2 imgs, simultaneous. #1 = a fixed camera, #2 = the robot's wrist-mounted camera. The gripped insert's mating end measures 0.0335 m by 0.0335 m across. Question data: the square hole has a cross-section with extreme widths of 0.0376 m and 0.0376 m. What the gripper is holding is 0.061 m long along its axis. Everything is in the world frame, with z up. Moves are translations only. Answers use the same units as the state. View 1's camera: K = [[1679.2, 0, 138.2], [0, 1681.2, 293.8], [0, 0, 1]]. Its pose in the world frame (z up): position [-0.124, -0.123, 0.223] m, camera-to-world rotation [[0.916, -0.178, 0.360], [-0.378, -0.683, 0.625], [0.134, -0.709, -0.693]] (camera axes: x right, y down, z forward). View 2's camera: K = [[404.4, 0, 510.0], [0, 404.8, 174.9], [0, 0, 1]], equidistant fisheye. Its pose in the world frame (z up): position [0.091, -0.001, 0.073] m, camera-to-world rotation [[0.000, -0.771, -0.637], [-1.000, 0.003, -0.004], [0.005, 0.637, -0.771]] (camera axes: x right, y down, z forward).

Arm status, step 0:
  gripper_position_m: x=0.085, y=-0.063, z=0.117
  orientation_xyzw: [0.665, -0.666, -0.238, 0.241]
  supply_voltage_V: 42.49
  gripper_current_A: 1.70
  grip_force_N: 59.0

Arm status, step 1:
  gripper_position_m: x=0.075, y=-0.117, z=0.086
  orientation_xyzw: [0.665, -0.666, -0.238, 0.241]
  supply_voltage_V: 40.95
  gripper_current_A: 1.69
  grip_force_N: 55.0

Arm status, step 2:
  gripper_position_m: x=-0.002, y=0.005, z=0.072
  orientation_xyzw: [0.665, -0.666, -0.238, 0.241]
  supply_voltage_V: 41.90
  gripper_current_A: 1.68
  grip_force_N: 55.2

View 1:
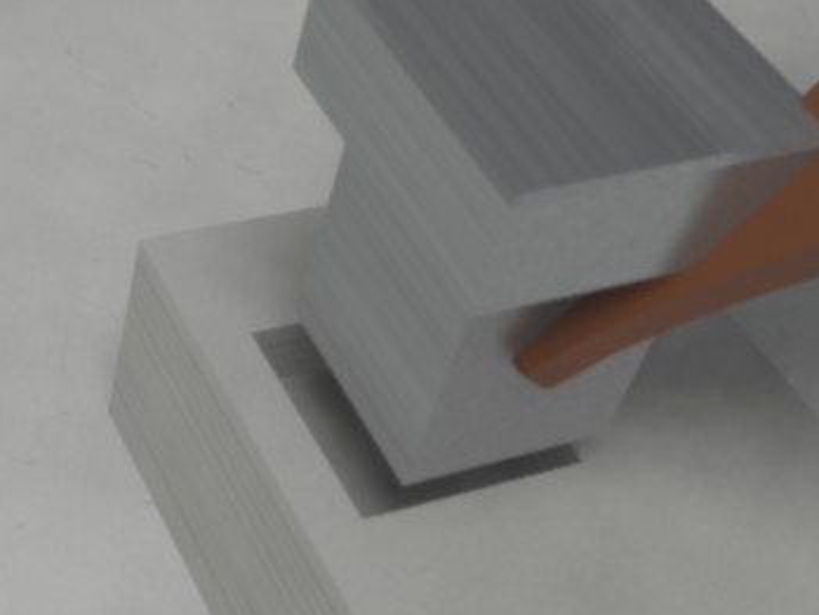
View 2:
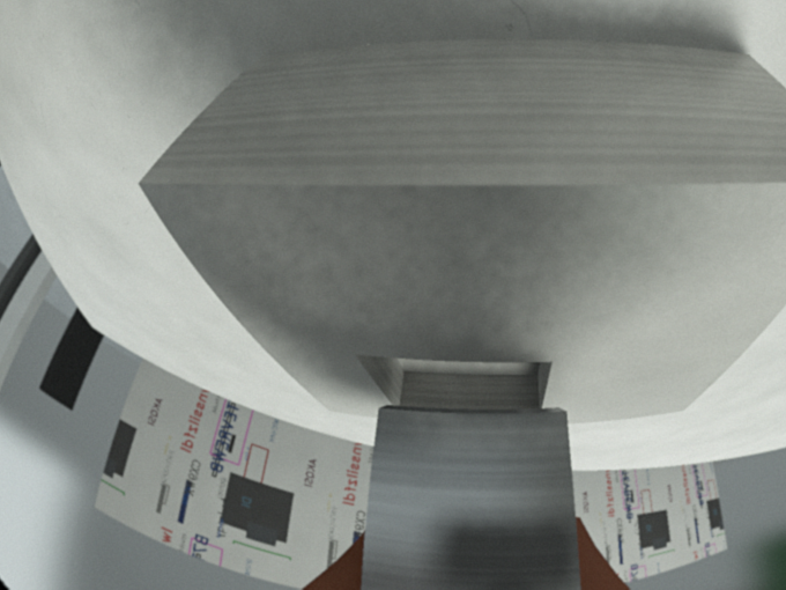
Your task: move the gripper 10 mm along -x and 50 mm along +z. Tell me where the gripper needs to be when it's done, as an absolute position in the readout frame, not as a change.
x=-0.012, y=0.005, z=0.122
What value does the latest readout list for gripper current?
1.68 A
